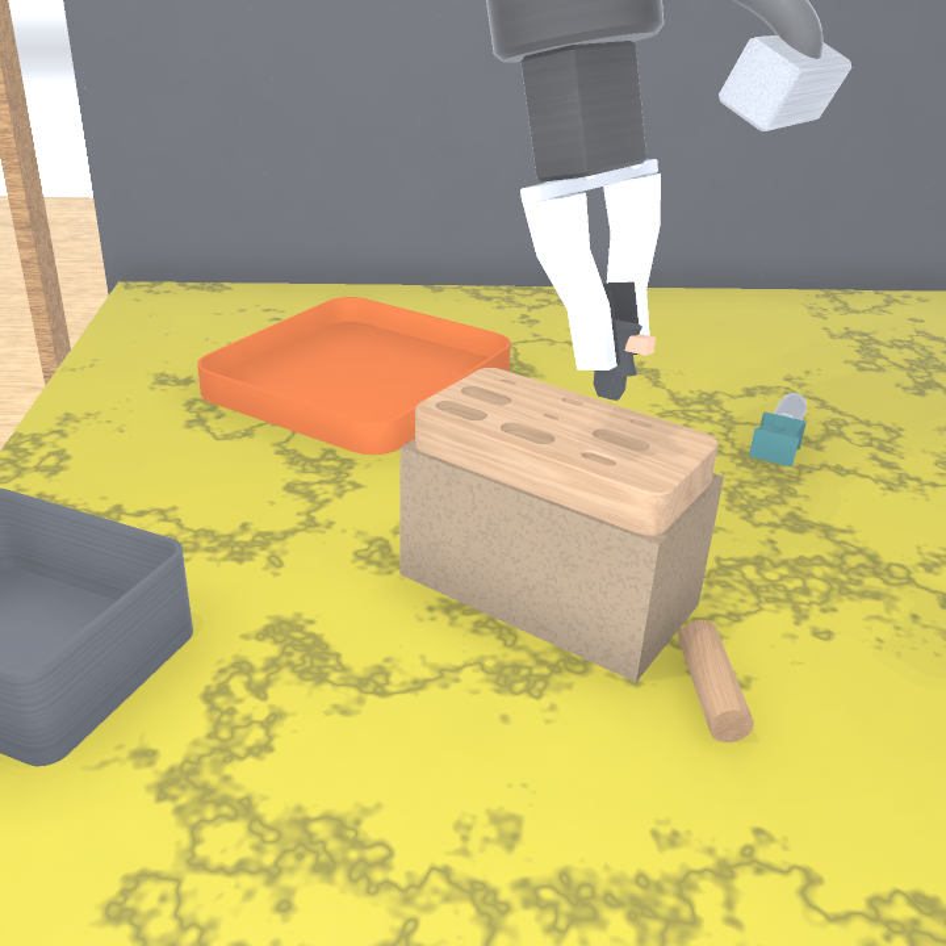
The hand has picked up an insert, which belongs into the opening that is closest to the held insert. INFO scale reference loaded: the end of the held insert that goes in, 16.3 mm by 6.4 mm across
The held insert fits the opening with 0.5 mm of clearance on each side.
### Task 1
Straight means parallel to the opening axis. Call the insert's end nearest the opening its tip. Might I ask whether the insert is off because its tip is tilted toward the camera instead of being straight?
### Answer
Yes

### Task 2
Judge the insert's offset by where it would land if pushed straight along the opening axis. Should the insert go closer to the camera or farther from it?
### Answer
Closer

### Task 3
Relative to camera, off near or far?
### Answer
Far

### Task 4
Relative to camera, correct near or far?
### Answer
Near
